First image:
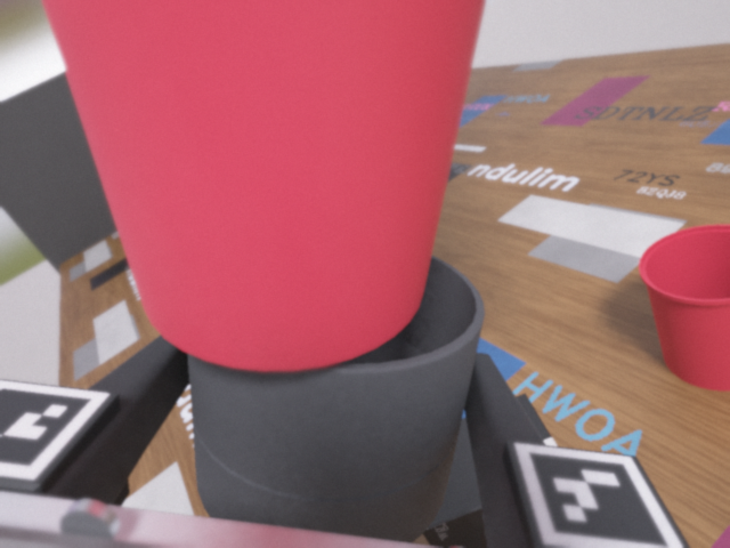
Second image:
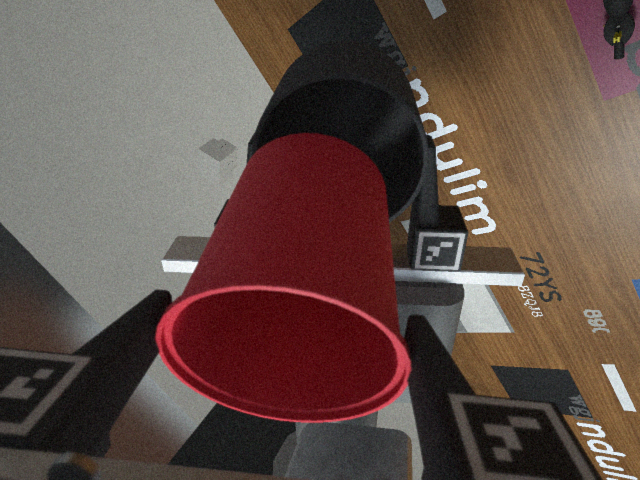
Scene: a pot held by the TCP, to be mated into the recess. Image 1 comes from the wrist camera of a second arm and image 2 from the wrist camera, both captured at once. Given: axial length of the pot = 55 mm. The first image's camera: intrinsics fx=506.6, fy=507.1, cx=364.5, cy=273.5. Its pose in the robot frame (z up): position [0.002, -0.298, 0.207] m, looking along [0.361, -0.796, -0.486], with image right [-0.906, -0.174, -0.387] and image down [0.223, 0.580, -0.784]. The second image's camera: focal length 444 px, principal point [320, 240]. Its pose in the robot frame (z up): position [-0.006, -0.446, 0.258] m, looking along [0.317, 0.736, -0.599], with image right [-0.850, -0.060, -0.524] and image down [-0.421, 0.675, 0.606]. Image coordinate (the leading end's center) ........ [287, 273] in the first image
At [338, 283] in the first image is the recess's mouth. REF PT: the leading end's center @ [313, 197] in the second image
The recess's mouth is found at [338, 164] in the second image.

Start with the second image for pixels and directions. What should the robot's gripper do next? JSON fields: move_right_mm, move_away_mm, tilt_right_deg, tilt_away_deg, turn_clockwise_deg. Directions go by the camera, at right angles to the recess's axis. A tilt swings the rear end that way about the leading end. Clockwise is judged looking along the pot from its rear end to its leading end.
{"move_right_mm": 6.1, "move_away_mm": -9.3, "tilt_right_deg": 1, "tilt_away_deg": -9, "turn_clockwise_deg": 0}
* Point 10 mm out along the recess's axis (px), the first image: [342, 229]
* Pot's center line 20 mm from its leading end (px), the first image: [282, 150]
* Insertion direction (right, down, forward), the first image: [-0.09, 0.90, 0.42]
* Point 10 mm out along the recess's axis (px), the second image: [337, 180]
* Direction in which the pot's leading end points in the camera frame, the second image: [0.10, -0.70, 0.71]
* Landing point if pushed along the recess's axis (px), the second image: [314, 189]
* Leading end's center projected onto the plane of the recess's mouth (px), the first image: [287, 300]
